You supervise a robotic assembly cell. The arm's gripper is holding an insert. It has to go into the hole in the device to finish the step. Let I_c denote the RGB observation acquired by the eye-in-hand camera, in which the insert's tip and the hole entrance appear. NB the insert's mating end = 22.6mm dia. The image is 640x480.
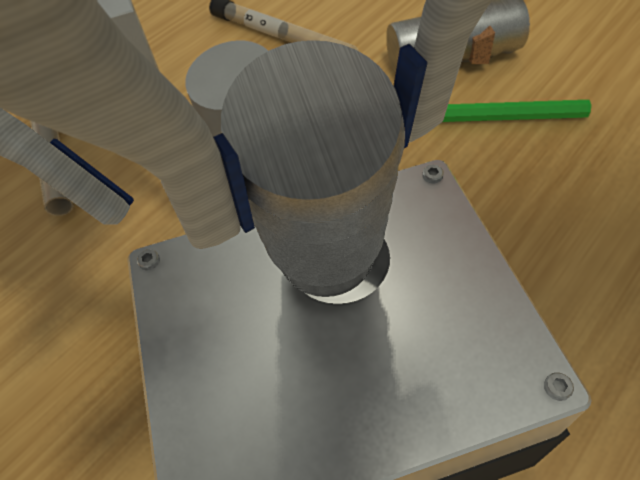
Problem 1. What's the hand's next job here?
Tilt the insert's upper end 16 degrees further from the camera, pivoting on its tip. Shift the insert 3 mm to the right and 2 mm further from the camera. Then guide it straight in.
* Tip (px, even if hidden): [326, 249]
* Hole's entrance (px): [338, 257]
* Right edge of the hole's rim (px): [389, 252]
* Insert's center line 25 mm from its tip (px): [321, 210]
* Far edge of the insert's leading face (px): [321, 206]
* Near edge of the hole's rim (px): [344, 303]
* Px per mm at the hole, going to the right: 4.2
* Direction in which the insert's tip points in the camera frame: [0.05, 0.31, 0.95]
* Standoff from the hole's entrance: 7 mm
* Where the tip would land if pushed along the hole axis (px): [328, 264]
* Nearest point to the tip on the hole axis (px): [337, 242]
